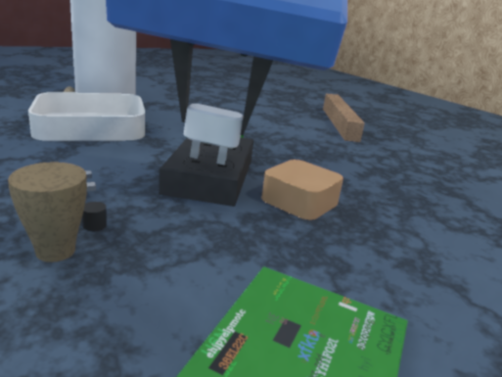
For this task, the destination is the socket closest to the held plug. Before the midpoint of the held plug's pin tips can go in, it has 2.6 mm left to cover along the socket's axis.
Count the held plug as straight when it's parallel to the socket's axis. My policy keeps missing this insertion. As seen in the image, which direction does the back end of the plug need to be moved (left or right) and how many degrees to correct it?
Left, 5 degrees
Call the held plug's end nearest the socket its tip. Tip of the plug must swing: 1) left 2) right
2
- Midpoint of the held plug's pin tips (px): (207, 160)
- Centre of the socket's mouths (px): (209, 163)
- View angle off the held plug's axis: 68 deg
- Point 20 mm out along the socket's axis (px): (210, 139)
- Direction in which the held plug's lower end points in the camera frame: [-0.17, 0.89, 0.42]
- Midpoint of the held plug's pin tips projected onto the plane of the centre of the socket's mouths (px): (207, 163)
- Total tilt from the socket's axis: 5 deg
